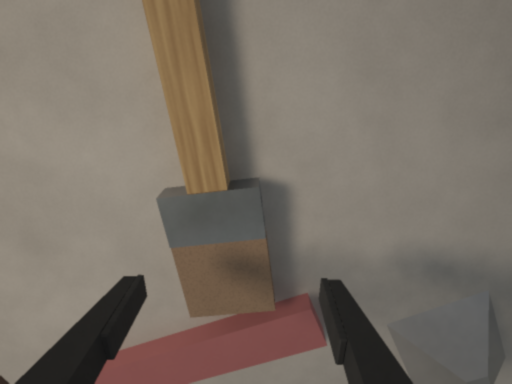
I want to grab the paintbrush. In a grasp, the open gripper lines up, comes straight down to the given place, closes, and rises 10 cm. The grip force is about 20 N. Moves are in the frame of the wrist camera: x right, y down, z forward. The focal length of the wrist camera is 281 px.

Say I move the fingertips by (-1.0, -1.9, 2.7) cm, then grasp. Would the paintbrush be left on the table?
No

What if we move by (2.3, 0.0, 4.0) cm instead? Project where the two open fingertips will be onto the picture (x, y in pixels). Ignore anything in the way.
(218, 259) and (345, 262)

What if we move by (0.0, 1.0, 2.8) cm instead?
(168, 286) and (306, 288)
